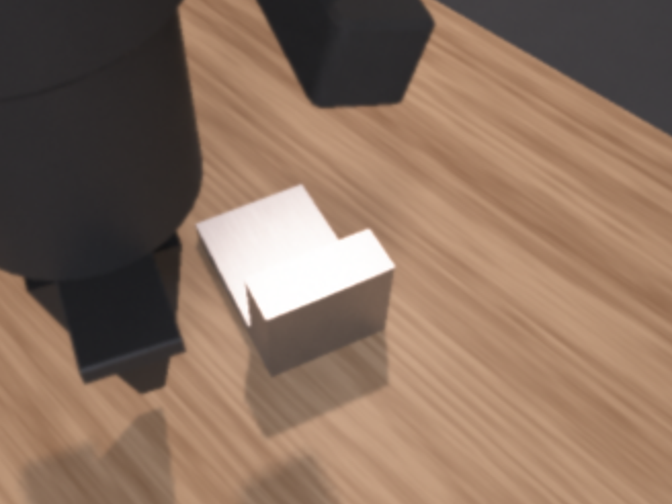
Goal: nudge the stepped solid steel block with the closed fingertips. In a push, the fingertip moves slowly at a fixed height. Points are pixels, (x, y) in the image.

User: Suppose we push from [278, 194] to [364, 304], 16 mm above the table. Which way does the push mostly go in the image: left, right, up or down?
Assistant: down

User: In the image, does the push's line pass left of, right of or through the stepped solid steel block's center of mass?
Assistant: Right of it

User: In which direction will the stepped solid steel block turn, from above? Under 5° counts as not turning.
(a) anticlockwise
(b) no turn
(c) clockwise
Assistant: c
